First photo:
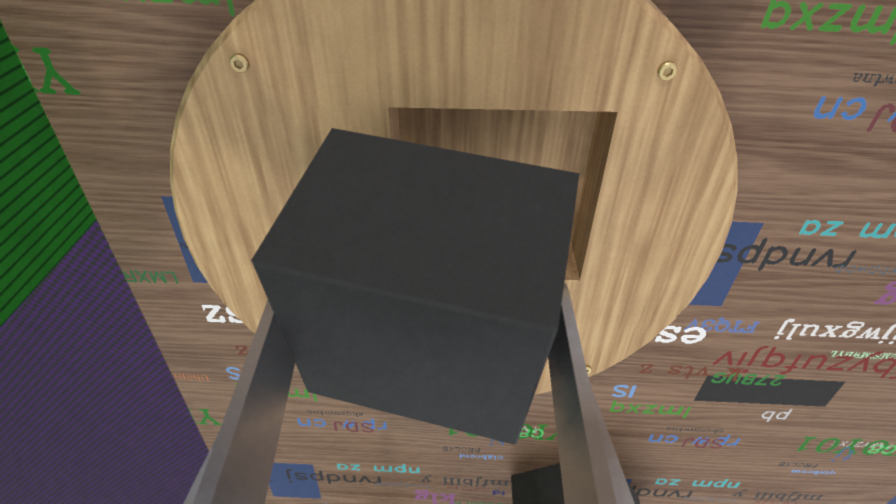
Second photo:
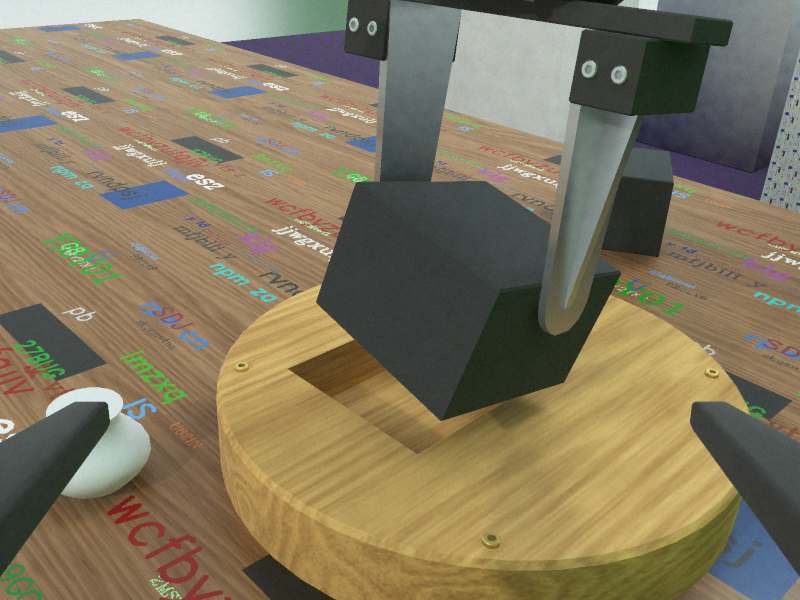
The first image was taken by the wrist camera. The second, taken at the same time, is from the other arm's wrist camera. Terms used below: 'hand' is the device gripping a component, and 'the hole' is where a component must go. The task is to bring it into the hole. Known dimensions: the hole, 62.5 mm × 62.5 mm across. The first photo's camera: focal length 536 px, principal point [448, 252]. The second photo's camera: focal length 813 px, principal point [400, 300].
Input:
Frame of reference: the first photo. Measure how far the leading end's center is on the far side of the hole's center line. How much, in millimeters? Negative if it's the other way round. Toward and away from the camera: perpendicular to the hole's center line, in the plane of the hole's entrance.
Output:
-4.4
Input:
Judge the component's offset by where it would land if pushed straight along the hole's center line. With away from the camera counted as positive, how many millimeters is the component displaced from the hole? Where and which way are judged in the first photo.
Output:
-4.4 mm
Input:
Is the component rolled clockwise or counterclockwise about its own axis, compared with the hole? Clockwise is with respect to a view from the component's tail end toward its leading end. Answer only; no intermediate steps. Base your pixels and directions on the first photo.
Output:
clockwise
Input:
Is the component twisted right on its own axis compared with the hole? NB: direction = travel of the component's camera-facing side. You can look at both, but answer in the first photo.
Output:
yes
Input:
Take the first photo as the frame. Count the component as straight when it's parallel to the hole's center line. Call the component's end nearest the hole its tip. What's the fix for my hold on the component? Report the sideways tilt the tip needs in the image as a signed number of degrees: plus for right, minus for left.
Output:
-12.6°
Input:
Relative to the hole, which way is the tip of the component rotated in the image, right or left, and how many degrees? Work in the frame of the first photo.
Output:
Right, 12.6 degrees
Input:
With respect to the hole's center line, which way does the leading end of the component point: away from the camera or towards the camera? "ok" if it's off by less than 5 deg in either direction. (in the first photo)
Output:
towards
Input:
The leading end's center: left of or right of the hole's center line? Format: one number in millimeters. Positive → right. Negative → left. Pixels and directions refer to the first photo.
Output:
-13.6
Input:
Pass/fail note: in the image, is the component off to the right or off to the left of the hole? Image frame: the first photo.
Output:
Off to the left
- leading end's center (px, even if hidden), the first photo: [449, 231]
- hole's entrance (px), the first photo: [495, 203]
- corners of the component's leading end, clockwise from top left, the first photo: [336, 128], [576, 172], [537, 310], [360, 271]
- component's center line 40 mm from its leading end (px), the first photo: [408, 356]
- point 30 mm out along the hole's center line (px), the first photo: [499, 268]
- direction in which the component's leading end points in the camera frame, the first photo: [0.24, -0.75, 0.61]
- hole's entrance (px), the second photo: [415, 374]
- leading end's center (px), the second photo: [441, 344]
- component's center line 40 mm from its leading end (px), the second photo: [487, 236]
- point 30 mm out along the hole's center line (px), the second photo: [420, 296]
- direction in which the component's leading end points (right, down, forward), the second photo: [-0.32, 0.83, 0.45]
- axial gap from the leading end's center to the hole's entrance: 19.2 mm
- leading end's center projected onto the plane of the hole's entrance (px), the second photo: [437, 395]
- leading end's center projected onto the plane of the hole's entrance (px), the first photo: [451, 192]
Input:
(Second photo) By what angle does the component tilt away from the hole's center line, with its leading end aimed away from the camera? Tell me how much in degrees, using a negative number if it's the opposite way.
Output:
-0.1
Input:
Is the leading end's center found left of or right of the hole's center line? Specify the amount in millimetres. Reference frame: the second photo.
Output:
right, 7.8 mm
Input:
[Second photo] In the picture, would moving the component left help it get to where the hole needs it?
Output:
Yes
